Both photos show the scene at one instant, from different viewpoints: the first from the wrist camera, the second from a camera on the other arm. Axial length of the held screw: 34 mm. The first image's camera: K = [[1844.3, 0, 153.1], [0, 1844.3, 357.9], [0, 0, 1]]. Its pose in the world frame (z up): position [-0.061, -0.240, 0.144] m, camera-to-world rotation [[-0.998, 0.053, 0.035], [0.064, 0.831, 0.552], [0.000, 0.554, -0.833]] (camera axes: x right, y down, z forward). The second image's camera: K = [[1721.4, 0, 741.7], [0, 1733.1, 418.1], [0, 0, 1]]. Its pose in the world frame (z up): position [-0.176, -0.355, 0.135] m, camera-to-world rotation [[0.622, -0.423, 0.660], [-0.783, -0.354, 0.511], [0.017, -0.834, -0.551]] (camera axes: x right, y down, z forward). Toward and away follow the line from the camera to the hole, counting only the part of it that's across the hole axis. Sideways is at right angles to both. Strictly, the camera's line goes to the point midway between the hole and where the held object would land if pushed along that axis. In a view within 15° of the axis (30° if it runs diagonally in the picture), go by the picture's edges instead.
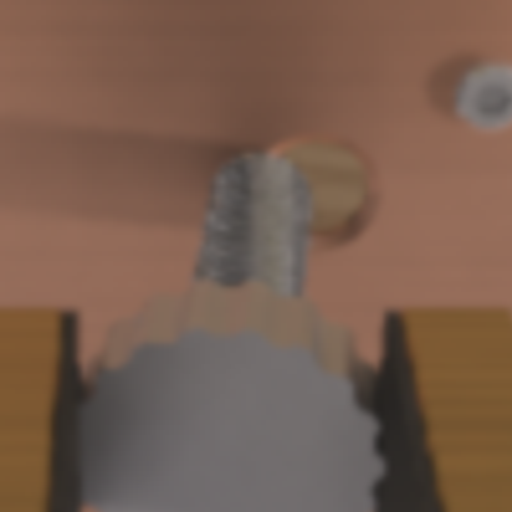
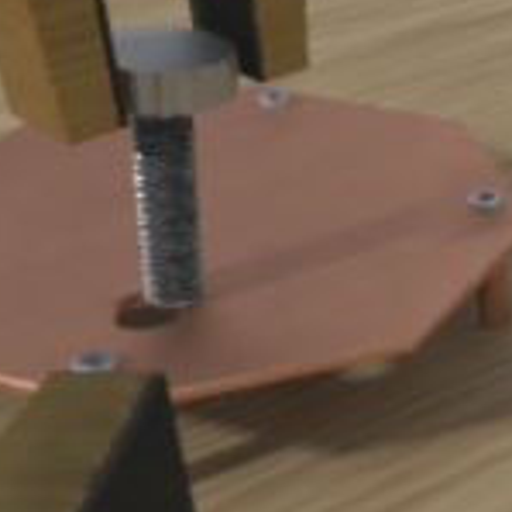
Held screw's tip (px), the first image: (260, 197)
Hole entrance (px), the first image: (314, 195)
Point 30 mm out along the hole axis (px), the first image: (349, 425)
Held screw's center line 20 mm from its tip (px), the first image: (241, 339)
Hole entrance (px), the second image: (147, 310)
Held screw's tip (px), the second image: (174, 295)
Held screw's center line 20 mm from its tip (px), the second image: (164, 153)
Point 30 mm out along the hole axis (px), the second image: (104, 96)
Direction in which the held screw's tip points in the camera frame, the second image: [-0.10, 0.87, 0.48]
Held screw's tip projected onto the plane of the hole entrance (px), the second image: (174, 299)
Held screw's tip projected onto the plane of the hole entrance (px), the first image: (260, 193)
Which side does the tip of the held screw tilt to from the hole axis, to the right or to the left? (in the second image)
Left
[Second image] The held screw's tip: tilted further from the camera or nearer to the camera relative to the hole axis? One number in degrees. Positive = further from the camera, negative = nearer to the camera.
-3
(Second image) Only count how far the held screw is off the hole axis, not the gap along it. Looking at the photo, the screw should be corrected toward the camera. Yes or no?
Yes
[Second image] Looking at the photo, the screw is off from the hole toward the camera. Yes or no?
No
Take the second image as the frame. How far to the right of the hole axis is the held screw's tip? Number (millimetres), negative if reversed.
3.7
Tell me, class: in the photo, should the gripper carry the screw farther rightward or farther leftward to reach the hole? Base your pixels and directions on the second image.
It should carry it farther leftward.
